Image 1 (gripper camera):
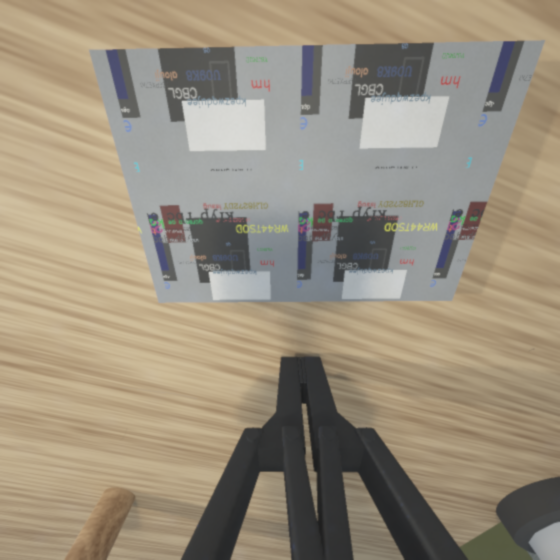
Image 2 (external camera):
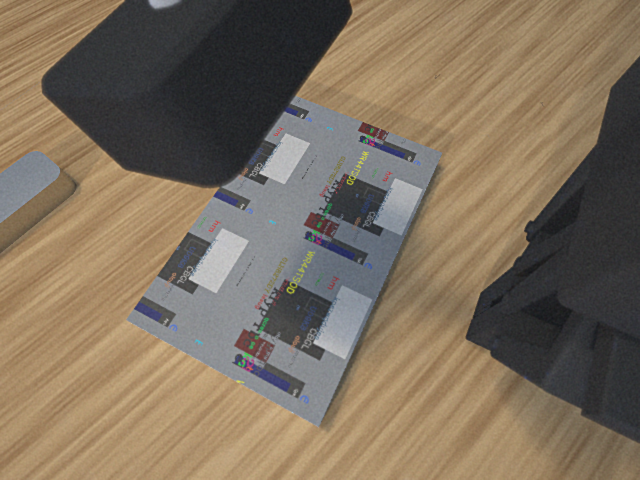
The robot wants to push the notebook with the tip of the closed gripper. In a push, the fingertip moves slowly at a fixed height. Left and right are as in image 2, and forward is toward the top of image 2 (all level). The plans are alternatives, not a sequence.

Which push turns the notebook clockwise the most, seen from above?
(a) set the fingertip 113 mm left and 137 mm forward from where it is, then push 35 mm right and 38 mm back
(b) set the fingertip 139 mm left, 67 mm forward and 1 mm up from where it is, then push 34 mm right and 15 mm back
(a)

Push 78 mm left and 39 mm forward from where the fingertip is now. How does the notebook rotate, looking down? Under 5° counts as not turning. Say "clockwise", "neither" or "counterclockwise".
neither

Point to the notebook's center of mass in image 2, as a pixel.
(300, 233)

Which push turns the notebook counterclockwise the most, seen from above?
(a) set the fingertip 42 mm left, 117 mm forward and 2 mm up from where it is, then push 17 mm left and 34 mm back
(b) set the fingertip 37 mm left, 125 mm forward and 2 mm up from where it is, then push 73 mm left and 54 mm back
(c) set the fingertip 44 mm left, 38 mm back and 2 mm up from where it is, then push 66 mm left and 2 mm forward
(b)

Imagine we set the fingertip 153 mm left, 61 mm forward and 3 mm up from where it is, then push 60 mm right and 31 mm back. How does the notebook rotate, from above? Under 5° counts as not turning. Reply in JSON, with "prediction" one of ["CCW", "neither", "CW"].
{"prediction": "CCW"}

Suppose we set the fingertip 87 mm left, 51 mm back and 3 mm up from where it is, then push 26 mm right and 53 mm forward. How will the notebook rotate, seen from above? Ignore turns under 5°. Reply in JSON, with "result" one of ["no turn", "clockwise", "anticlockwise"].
{"result": "anticlockwise"}

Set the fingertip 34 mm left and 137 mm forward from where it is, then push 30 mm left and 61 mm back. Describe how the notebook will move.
It slides along with almost no turn.

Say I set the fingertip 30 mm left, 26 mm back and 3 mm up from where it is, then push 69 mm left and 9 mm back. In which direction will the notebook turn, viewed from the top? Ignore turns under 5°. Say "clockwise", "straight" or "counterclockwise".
clockwise

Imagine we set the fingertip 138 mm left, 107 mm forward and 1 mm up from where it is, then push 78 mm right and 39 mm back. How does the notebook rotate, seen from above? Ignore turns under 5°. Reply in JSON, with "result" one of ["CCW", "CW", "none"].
{"result": "CW"}

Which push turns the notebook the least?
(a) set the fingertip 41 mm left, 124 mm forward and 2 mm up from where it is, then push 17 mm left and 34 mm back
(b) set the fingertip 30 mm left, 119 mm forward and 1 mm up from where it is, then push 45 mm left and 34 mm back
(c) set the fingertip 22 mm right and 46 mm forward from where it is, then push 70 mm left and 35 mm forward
(a)
